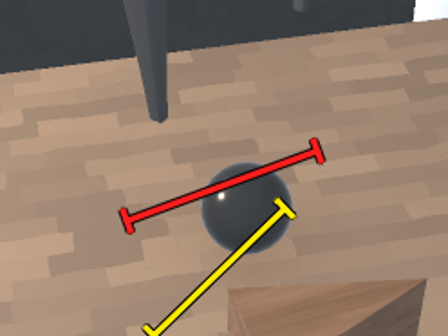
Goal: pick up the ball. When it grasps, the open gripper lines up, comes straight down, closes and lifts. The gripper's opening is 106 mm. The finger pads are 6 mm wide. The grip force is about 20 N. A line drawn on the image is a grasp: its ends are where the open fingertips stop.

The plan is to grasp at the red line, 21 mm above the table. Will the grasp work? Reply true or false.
false
